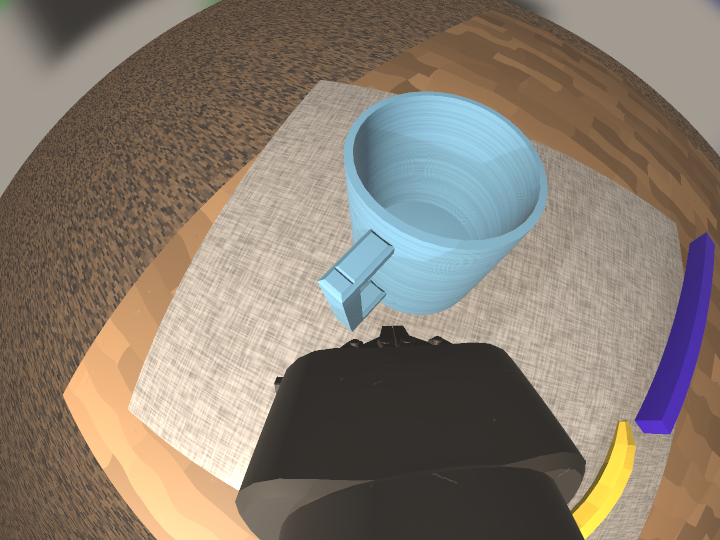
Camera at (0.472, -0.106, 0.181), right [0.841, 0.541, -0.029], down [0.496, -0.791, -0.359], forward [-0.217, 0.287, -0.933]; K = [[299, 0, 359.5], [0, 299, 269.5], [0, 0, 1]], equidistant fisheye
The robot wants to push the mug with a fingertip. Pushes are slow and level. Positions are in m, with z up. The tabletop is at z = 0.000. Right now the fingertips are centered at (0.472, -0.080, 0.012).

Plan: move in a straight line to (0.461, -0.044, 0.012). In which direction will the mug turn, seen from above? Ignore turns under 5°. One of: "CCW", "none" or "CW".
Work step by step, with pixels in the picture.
The push goes from (392, 339) to (408, 279).
In the picture, it goes mostly up.
The center of mass is at (422, 229). Projected to the push's height, it's at (415, 251).
The push's line passes through the center of mass.
Pushing up, through the center of mass, slides it with almost no turn.
Answer: none
